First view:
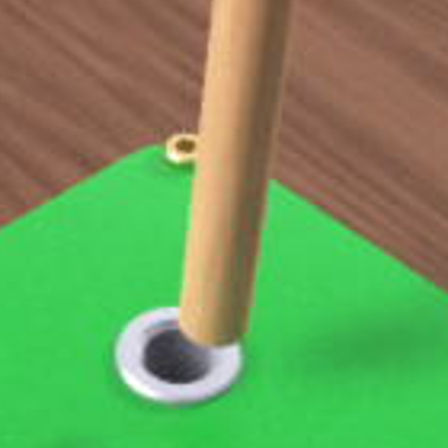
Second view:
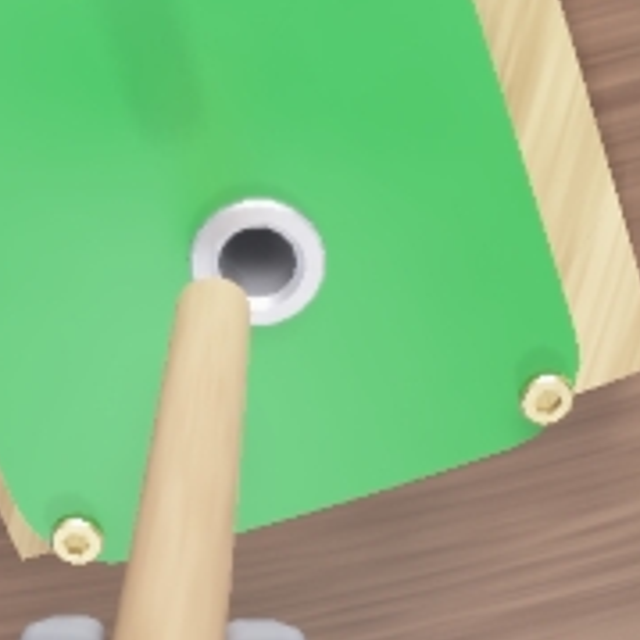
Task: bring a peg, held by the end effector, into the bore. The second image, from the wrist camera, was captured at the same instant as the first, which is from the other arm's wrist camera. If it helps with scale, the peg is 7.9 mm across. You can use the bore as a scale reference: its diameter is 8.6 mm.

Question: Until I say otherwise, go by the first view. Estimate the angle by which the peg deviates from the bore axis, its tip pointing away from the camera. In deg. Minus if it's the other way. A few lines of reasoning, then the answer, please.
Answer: Tip at x=213, y=320
30 mm back along its center line: x=240, y=116
If it were straight, that would be at x=234, y=108
The difference has a component of 7.4 px nearer to the camera
At about 6.0 px/mm, that's 7.4 / 6.0 = 1.2 mm
Its tail end leans asin(1.2 / 30) = 2° that way, so its tip points further from the camera
=> 2
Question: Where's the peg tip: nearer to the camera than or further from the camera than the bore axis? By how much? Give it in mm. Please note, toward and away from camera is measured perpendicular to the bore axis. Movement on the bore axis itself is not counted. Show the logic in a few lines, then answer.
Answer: The first view: tip at x=213, y=320, bore at x=178, y=350
The second view: tip at x=213, y=311, bore at x=257, y=266
Let g be the gap along the axis, d the offset away from the first view's camera, and s the offset to the right in the first view
s ≈ 3.7 mm
In the first view it looks 3.6 mm out along the axis: 0.69 g + 0.72 d - 0.01 s = 3.6
In the second view it looks -4.8 mm across the axis (right is positive): 0.83 d - 0.56 s = -4.8
Solving: g = 8.7 mm, d = -3.3 mm
=> Nearer, 3.3 mm
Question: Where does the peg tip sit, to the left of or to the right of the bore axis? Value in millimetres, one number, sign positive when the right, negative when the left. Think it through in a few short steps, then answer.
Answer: Tip at x=213, y=320, bore at x=178, y=350
Gap along the axis ≈ 8.8 mm
Pushed straight in, it lands at x=208, y=375
Its miss has a component of 31.6 px to the right
Scale that way ≈ 8.6 px/mm
Offset = 31.6 / 8.6 = 3.7 mm
=> 3.7
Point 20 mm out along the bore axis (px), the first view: x=189, y=222
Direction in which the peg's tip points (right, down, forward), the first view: [-0.06, 0.81, 0.58]
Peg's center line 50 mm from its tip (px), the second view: x=177, y=582
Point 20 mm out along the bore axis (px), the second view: x=261, y=346
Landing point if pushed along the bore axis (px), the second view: x=213, y=278
